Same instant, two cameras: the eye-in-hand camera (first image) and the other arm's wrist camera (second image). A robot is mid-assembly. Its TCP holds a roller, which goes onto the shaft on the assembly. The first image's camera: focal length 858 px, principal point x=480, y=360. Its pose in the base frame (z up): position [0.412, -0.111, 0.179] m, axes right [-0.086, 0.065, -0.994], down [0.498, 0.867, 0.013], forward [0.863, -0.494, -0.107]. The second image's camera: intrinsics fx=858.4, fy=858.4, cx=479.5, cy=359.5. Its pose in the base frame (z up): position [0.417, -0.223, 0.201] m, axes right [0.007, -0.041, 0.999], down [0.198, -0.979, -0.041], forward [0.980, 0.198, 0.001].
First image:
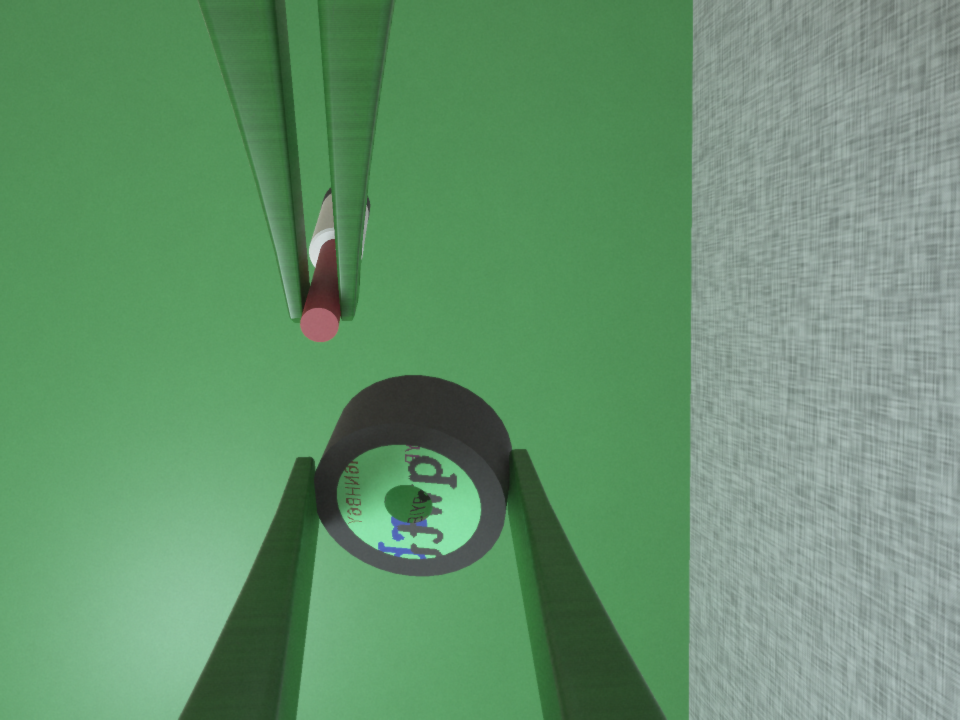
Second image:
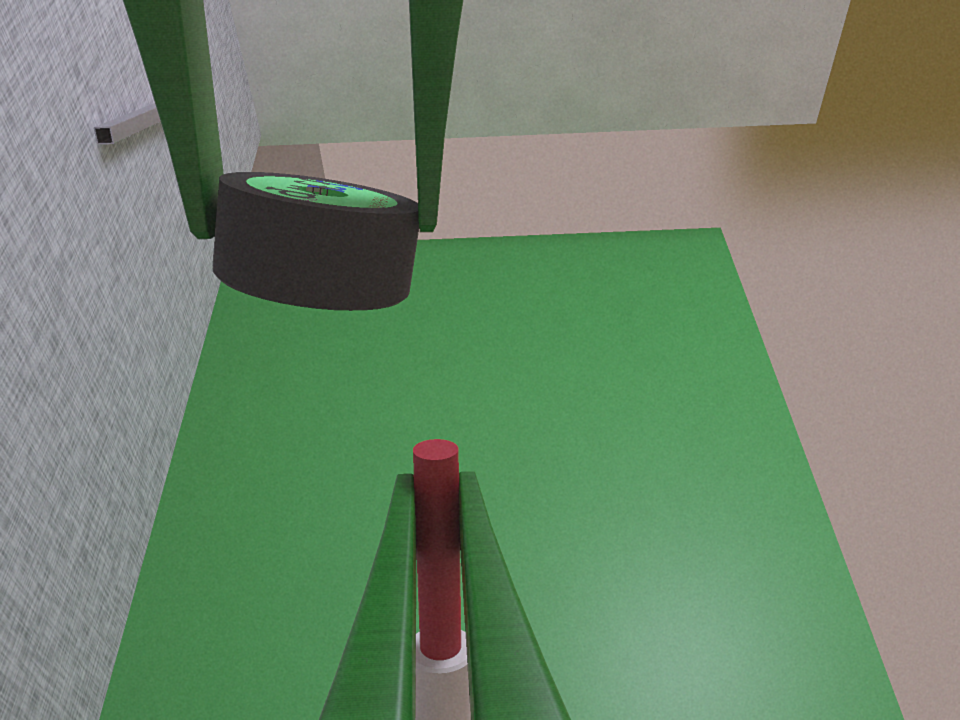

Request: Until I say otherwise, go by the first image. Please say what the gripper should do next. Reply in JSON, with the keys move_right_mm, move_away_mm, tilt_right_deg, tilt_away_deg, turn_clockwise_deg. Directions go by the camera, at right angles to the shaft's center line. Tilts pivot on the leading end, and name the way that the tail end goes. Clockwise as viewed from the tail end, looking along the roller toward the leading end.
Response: {"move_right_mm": -22.9, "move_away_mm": -11.4, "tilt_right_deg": 10, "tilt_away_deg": -4, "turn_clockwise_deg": 0}
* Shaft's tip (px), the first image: x=319, y=325
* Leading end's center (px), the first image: x=423, y=449
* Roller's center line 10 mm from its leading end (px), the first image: x=414, y=481
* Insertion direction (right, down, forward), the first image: [-0.07, -0.46, 0.88]
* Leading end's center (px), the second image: x=312, y=283
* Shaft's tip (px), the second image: x=435, y=449
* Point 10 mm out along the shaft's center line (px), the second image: x=434, y=396
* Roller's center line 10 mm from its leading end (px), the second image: x=319, y=227
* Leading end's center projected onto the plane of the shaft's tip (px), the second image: x=323, y=417
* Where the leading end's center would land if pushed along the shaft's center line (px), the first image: x=422, y=382
